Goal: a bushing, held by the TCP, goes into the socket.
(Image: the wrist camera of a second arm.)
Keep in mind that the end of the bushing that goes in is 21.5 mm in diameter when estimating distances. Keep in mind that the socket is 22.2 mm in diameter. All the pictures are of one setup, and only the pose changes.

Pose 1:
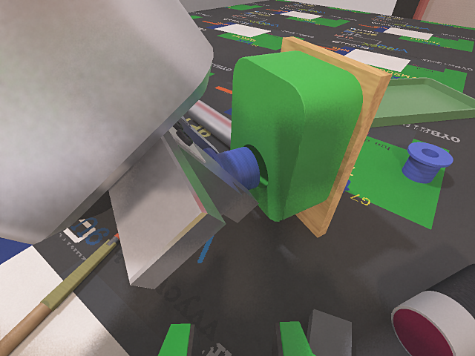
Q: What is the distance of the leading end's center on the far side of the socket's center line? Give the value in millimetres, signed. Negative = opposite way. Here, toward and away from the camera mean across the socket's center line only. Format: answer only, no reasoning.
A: -1.5
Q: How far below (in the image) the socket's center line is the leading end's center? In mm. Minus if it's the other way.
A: -1.5

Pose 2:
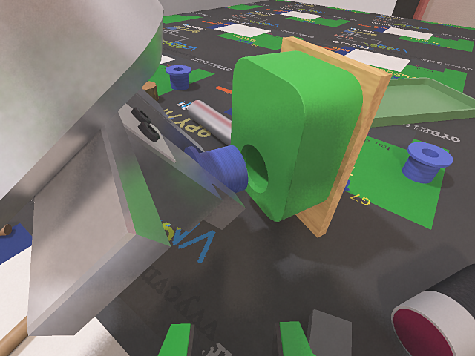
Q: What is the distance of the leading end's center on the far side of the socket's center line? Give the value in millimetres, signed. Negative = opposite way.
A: -10.0
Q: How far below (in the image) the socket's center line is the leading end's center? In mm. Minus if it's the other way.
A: -3.0

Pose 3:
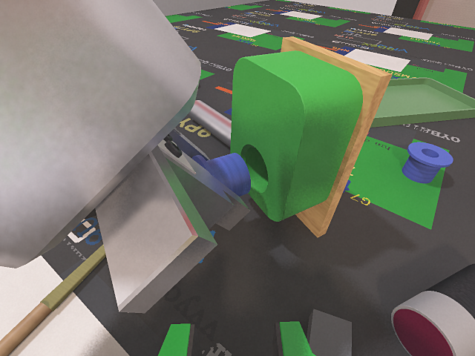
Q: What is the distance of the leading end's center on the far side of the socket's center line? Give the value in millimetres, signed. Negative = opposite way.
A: 0.0
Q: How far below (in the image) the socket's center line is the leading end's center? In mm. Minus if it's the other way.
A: 0.0

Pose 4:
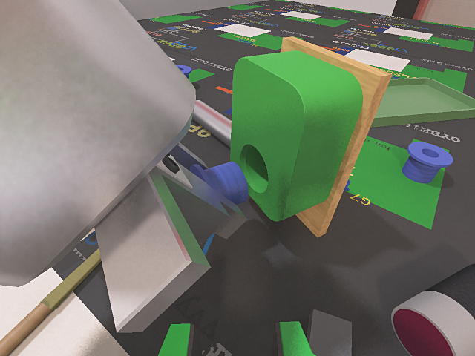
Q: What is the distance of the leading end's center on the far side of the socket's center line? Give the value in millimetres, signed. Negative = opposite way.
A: 2.9
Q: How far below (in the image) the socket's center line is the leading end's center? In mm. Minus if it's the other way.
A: 3.6
